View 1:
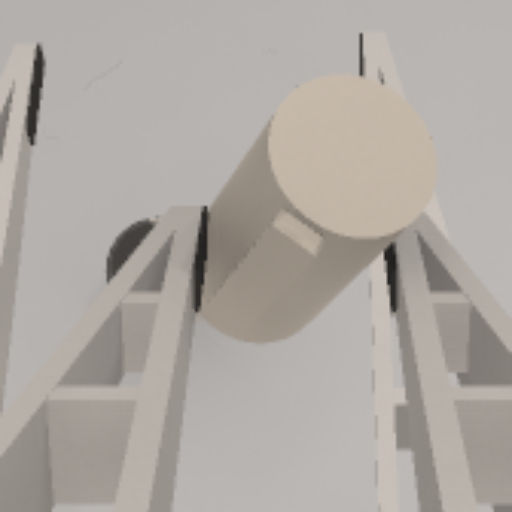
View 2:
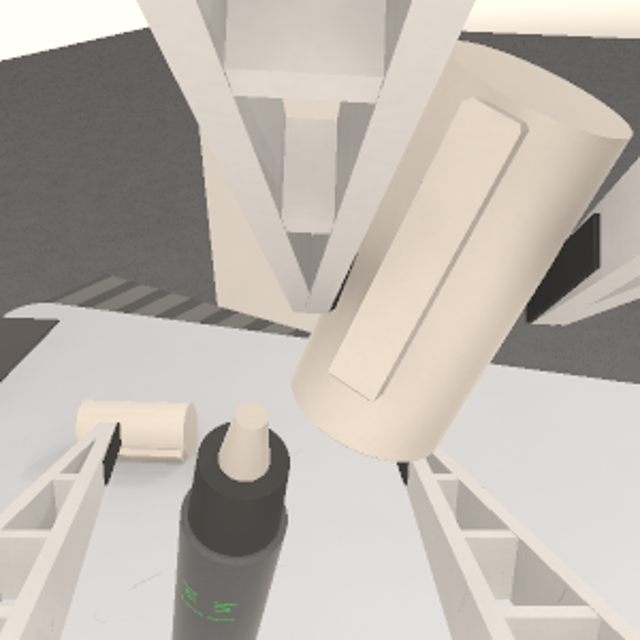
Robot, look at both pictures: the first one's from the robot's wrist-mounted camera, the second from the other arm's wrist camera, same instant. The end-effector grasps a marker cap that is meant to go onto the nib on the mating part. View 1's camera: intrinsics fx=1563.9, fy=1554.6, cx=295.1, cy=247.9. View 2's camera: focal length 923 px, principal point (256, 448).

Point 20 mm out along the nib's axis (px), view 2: (270, 305)
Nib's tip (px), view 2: (251, 415)
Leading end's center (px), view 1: (253, 273)
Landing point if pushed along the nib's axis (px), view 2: (356, 433)
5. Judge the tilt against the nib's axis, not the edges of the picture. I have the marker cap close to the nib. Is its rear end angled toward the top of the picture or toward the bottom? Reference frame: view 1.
Top
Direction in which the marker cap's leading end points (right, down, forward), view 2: [-0.34, 0.73, 0.59]
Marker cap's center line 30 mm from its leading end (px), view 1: (327, 185)
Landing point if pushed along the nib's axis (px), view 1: (252, 274)
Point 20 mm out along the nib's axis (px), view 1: (148, 258)
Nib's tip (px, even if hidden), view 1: (153, 264)
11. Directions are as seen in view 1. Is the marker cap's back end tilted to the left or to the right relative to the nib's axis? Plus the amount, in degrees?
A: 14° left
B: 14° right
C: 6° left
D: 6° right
B
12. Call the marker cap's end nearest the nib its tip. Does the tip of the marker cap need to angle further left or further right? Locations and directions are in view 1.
Further right
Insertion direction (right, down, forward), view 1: [-0.06, 0.04, 1.00]
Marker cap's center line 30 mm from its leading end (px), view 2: (491, 175)
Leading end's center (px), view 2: (365, 407)
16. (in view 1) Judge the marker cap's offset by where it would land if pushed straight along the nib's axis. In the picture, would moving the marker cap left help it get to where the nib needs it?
Yes
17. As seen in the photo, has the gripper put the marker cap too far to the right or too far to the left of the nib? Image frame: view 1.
It has put it too far to the right.
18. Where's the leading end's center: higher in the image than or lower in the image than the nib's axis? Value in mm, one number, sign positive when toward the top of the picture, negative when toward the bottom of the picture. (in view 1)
-1.3
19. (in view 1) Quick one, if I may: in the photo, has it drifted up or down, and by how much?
Down, 1.3 mm
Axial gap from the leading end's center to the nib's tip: 5.4 mm
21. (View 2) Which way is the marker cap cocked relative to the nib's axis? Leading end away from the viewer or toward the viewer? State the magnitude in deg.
Toward, 20°
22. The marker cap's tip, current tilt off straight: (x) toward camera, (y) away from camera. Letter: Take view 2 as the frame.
x
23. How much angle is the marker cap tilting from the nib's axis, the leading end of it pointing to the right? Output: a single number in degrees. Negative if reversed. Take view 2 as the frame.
-10
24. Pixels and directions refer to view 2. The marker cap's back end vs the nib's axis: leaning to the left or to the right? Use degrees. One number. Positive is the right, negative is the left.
10
